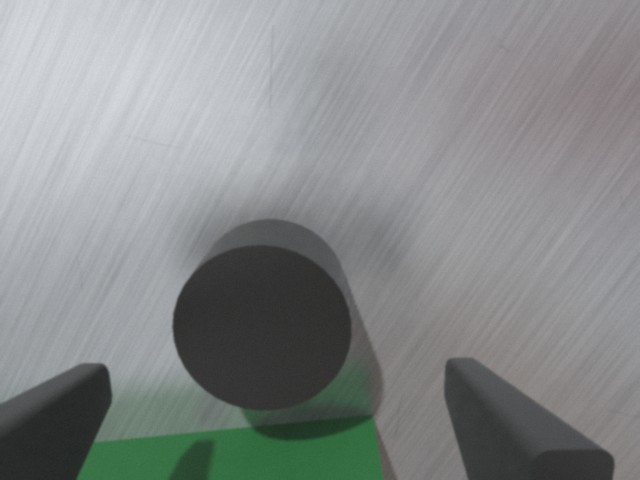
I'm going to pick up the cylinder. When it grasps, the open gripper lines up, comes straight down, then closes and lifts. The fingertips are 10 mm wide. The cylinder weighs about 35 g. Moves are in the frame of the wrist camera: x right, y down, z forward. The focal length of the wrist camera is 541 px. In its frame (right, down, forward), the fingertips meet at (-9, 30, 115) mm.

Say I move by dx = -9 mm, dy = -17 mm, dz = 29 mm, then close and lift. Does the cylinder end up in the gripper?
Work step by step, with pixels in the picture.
Open fingertips: (117, 291) and (384, 286)
Their height above the table: 10 mm
Way in: clear.
The fingers overlap it by 17 mm from their tips.
Width at the pads: 42 mm
Once gripped, the pads press on it head-on.
Weight: about 35 g
Center of mass: (267, 309), 4 mm horizontally from the middle of where it's gripped
The pads can hold that.
Answer: Yes.

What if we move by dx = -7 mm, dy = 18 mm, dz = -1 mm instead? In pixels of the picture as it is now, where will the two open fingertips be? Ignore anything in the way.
(78, 467) and (413, 462)

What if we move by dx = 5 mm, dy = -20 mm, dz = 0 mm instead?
(135, 288) and (469, 283)
